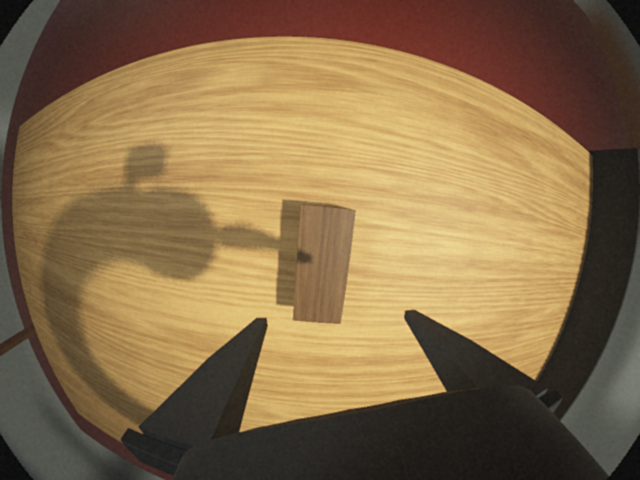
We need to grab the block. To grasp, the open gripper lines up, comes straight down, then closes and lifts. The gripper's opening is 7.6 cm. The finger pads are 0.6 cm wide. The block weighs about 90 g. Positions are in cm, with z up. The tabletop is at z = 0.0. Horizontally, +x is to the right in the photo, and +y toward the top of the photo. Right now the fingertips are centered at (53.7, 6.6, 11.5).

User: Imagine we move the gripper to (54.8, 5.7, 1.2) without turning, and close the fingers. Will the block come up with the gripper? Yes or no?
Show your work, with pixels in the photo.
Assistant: Open fingertips: (299, 276) and (376, 273)
Their height above the table: 1.2 cm
Way in: a finger hits the block at (294, 285).
Answer: No

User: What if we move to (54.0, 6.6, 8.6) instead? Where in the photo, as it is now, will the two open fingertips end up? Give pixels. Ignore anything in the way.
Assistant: (280, 300) and (394, 294)

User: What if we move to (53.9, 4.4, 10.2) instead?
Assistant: (277, 342) and (395, 335)
